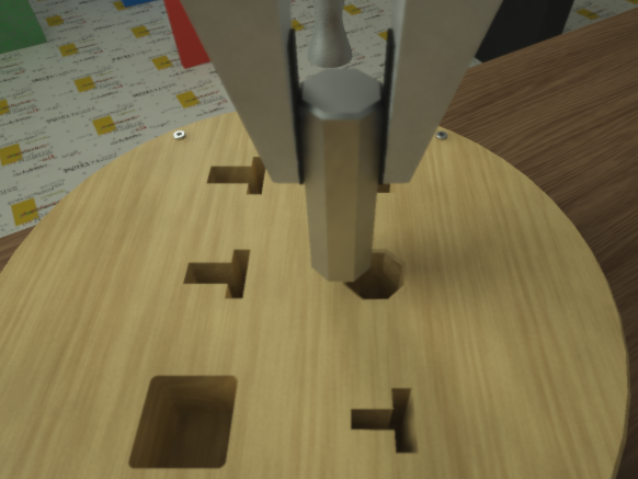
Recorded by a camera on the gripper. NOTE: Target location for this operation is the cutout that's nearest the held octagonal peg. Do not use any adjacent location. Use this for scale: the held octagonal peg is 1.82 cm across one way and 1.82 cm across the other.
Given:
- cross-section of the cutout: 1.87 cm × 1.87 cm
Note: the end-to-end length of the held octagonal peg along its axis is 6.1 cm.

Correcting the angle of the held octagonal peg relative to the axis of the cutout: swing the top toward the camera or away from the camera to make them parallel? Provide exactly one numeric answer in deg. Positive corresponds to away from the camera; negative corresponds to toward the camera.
1
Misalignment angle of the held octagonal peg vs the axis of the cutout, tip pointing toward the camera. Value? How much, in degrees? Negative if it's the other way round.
-1
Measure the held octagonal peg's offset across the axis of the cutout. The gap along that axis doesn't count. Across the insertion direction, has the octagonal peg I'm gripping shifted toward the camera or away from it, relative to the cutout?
It has shifted toward the camera.
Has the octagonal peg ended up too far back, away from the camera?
No
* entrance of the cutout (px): (374, 273)
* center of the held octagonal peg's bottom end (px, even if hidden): (341, 259)
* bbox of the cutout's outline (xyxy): [346, 250, 404, 297]
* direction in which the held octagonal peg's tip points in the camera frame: [0.00, 0.62, 0.79]
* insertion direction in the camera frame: [0.00, 0.63, 0.78]
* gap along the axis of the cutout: 7.4 mm
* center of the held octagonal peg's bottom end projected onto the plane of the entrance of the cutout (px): (341, 273)
